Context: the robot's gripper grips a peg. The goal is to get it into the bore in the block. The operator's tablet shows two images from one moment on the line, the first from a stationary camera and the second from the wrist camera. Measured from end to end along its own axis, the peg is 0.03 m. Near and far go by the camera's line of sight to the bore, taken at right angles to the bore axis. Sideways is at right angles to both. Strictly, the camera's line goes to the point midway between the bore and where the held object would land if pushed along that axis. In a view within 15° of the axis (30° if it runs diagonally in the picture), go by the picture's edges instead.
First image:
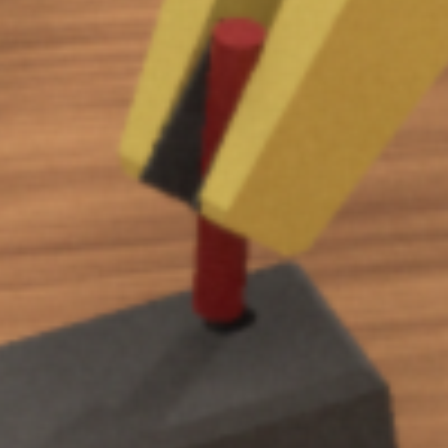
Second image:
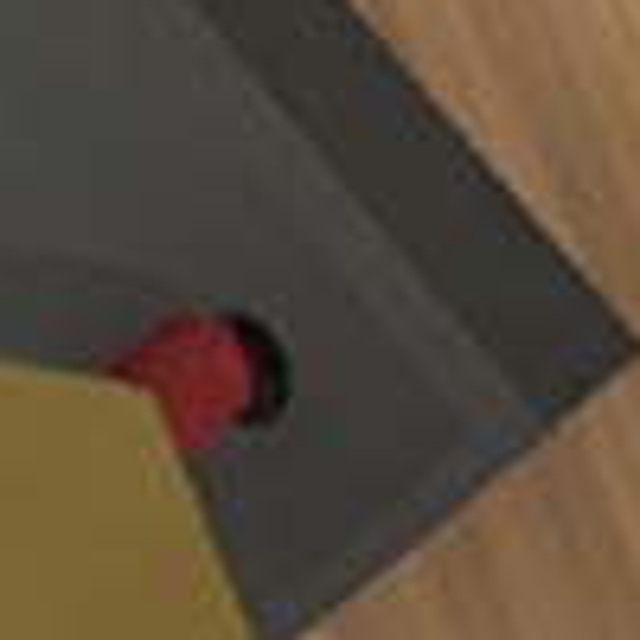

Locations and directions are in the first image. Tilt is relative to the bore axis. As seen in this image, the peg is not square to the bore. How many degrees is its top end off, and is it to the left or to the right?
11 degrees, to the right

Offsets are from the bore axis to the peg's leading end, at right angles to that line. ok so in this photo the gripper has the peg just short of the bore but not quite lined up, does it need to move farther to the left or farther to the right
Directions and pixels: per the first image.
farther to the right

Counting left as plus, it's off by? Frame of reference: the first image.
0.9 mm

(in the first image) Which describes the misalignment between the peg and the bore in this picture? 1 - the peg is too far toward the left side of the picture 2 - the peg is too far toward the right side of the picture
1

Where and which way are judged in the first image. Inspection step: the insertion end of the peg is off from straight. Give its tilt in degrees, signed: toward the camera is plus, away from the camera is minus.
-5°

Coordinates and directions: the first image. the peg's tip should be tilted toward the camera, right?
yes
